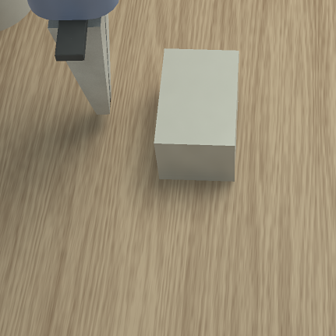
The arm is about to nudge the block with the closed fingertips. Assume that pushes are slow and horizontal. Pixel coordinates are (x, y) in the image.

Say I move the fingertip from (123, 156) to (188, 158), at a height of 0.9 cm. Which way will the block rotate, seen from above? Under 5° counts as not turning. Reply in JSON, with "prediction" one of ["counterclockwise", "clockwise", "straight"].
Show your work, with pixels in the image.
In the image, it goes mostly right.
The center of mass is at (199, 114). Projected to the push's height, it's at (199, 125).
The push's line passes below the center of mass.
Pushing right, below the center of mass, turns it counterclockwise.
Answer: {"prediction": "counterclockwise"}
